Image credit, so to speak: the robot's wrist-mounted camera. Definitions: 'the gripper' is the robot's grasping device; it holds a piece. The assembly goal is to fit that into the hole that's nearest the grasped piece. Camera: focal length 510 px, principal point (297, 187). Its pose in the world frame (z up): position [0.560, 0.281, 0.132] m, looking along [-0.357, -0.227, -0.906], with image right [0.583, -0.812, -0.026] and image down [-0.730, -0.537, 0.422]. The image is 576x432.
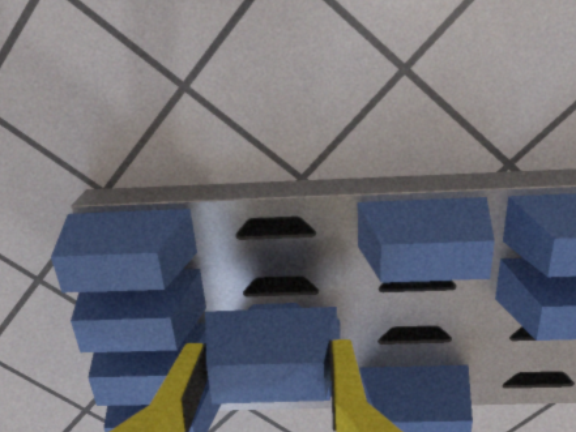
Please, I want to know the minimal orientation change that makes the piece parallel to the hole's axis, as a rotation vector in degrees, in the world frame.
[3, -4, 0]
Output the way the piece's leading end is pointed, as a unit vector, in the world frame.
[-0.08, -0.05, -1.00]
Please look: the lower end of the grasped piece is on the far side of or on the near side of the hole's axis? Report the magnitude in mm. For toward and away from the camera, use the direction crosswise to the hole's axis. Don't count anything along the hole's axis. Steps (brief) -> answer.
Leading end at (275, 310), hole at (280, 286)
Gap along the axis ≈ 9.5 mm
Pushed straight in, it lands at (276, 293)
Its miss has a component of 7.9 px to the far side
Scale that way ≈ 2.25 px/mm
Offset = 7.9 / 2.25 = 3.5 mm
Answer: 3.5 mm to the far side
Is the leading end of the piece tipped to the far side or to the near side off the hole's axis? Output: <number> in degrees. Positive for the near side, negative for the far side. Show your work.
If it were straight, the piece would be seen about 39° from end-on
It's seen about 34° from end-on
Its tail end leans 39 - 34 = 5° to the near side, so its leading end points to the far side
Answer: -5
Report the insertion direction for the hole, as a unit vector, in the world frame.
[0.00, 0.00, -1.00]
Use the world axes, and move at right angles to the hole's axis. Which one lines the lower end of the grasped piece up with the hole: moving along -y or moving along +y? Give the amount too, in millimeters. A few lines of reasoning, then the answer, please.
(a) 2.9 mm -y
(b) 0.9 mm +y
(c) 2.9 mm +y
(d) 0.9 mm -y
Move right ≈ 1.0 mm, along [0.50, -0.87, 0.00]
Move to the far side ≈ -3.5 mm, along [-0.87, -0.50, 0.00]
y: 1.0 × -0.87 + -3.5 × -0.5 = 0.9 mm
Answer: b
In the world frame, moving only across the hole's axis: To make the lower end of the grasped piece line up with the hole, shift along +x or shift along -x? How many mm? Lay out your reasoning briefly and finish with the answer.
Move right ≈ 1.0 mm, along [0.50, -0.87, 0.00]
Move to the far side ≈ -3.5 mm, along [-0.87, -0.50, 0.00]
x: 1.0 × 0.5 + -3.5 × -0.87 = 3.5 mm
Answer: 3.5 mm +x
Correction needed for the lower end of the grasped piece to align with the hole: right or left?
Right
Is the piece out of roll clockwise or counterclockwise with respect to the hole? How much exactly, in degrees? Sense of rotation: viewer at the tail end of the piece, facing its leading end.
0°
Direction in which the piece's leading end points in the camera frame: [0.02, -0.34, 0.94]
